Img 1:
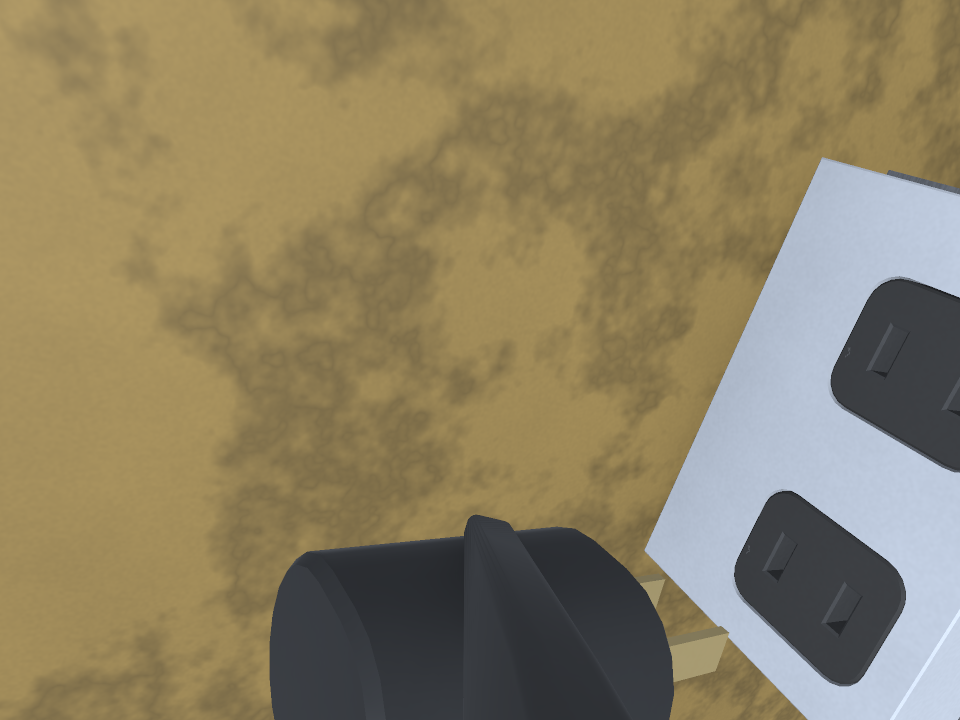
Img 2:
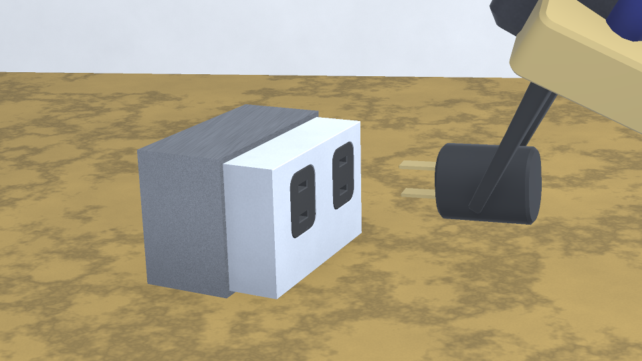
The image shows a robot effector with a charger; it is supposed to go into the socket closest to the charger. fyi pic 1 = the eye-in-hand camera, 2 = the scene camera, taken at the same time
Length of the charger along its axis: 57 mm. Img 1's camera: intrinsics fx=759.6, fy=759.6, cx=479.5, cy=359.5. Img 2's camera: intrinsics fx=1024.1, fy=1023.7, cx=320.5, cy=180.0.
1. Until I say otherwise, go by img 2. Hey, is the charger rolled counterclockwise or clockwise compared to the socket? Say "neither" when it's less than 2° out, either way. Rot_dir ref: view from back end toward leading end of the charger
counterclockwise
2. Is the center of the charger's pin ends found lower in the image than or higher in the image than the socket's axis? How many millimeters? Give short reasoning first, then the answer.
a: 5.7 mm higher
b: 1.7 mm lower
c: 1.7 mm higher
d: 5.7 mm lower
Leading end at [401, 178], socket at [343, 175]
Gap along the axis ≈ 25.0 mm
Pushed straight in, it lands at [348, 172]
Its miss has a component of 4.0 px toward the top of the picture
Scale that way ≈ 2.31 px/mm
Offset = 4.0 / 2.31 = 1.7 mm
=> c
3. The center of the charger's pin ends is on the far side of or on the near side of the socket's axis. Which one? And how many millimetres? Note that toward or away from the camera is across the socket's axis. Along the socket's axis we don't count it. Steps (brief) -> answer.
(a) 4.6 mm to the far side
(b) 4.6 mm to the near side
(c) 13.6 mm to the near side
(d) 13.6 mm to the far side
Img 2: leading end at [401, 178], socket at [343, 175]
Img 1: leading end at [687, 619], socket at [809, 582]
Let g be the gap along the axis, d the offset away from img 2's camera, and s the offset downward in img 2
s ≈ -1.7 mm
In img 2 it looks 24.7 mm out along the axis: 0.91 g + 0.41 d = 24.7
In img 1 it looks 3.7 mm across the axis (down is positive): 0.48 d - 0.88 s = 3.7
Solving: g = 25.1 mm, d = 4.6 mm
=> a
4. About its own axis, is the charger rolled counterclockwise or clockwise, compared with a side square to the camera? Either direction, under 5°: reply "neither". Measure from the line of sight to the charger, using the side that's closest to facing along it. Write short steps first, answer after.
Across its leading end, its midline runs from [400, 162] to [403, 193]
Square to the camera, that would run from [402, 161] to [400, 195]
So it's rolled about 22° counterclockwise
=> counterclockwise
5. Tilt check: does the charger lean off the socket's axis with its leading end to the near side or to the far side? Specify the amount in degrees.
near side, 2°
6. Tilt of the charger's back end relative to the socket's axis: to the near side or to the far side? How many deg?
far side, 2°
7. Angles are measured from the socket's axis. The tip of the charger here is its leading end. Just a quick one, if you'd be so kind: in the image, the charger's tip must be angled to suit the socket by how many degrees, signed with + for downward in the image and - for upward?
-3°
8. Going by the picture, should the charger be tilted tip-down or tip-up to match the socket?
tip-up
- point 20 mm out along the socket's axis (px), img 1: [724, 589]
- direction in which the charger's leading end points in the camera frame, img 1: [0.84, 0.04, 0.54]
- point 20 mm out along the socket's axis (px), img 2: [386, 180]
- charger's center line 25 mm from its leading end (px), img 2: [458, 181]
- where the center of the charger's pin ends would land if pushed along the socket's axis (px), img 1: [796, 608]
